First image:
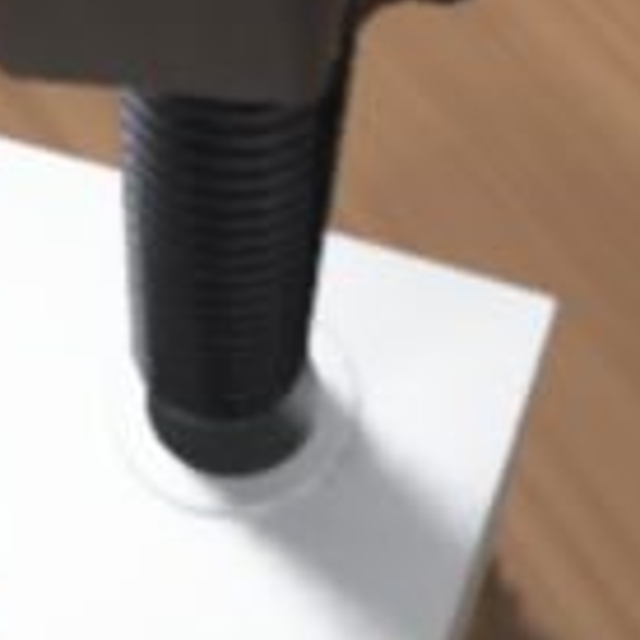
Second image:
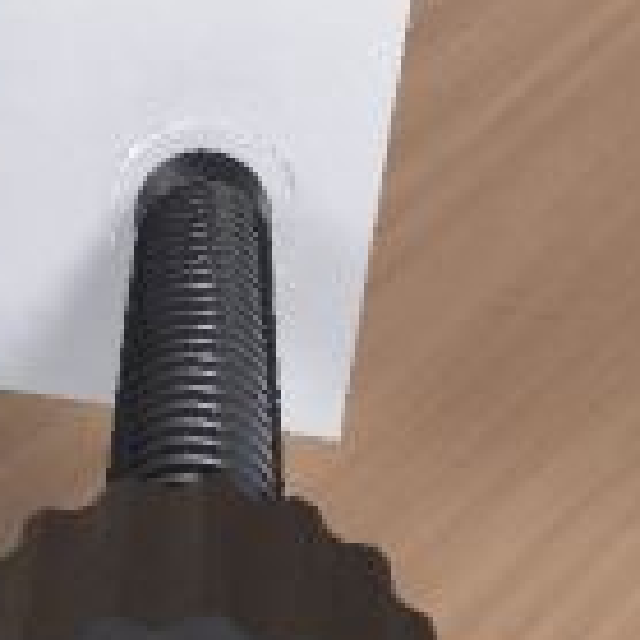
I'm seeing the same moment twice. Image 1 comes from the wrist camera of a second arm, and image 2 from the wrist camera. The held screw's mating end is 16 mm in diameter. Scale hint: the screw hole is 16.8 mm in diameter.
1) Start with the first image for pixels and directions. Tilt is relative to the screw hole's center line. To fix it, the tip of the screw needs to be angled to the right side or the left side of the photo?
It needs to be angled to the right side.
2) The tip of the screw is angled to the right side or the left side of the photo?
It is angled to the left side.
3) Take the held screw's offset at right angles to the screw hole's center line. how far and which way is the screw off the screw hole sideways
0.8 mm left
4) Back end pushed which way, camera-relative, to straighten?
Away from the camera.
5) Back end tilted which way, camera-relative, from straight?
Toward the camera.
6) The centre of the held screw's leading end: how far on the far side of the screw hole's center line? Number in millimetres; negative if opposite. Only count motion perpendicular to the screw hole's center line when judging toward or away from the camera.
0.3
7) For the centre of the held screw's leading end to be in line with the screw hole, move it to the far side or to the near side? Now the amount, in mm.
0.3 mm to the near side
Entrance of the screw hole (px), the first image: [232, 396]
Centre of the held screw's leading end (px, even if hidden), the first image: [219, 349]
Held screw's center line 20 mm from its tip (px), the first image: [224, 235]
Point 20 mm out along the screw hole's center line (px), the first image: [222, 287]
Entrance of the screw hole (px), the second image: [202, 217]
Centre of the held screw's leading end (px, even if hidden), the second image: [202, 241]
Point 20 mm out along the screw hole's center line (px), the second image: [202, 291]
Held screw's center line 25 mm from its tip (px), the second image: [198, 363]
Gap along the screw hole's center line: 8.8 mm
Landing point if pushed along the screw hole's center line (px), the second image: [203, 210]
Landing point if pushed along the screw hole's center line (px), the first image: [224, 394]
